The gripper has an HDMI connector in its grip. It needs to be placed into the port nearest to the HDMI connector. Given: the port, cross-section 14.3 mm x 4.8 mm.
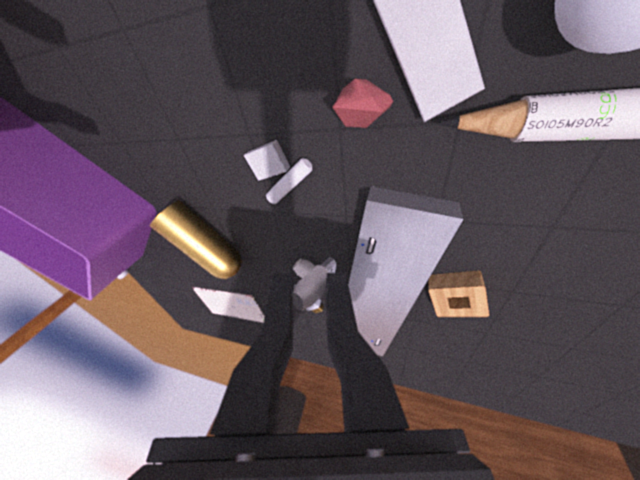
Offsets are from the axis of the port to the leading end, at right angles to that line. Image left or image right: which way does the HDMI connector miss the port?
Image left

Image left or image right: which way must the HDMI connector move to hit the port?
Image right

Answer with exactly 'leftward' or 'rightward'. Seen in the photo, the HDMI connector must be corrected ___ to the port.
rightward

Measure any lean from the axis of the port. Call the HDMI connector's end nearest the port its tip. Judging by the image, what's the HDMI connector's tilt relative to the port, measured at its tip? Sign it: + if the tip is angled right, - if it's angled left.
20°

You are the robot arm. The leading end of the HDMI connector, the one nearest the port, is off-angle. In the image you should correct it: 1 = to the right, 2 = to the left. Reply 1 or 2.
2

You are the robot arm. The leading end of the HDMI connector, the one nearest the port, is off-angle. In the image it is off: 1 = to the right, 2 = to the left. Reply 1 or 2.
1

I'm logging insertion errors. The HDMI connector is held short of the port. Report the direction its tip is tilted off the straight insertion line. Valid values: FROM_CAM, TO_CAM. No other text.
FROM_CAM

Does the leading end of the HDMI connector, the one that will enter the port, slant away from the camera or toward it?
away

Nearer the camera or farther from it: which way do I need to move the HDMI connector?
Nearer the camera.
